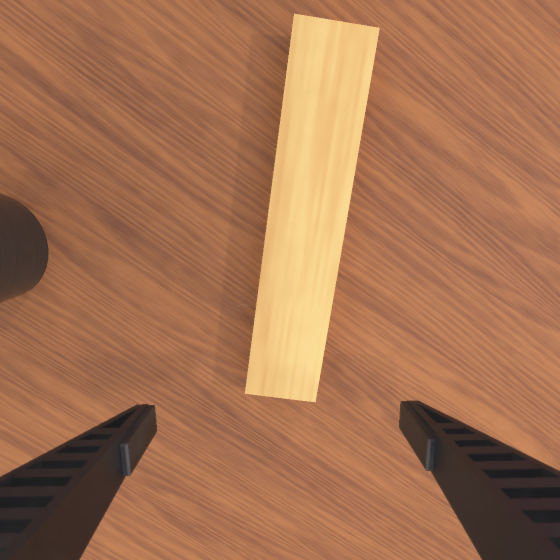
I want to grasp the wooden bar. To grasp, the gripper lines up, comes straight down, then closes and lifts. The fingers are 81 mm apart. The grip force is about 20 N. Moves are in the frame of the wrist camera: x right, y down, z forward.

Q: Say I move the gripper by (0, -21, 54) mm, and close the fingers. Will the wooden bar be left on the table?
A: No.

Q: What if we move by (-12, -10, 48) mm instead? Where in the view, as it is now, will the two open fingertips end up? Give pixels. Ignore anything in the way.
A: (172, 351) and (335, 349)

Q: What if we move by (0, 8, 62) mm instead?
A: (204, 377) and (353, 375)

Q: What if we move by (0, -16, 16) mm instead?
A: (174, 358) and (382, 355)

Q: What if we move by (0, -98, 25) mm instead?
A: (182, 156) and (374, 155)

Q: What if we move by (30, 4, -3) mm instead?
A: (245, 435) and (493, 431)

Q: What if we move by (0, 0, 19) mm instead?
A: (176, 395) and (379, 392)
